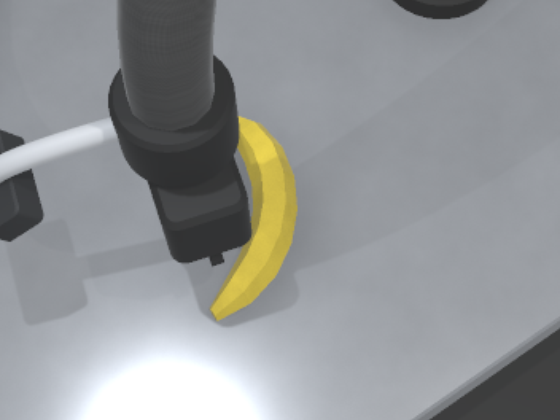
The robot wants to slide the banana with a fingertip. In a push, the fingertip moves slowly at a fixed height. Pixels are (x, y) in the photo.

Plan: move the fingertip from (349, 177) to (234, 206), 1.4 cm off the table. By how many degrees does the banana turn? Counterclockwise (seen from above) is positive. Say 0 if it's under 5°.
24
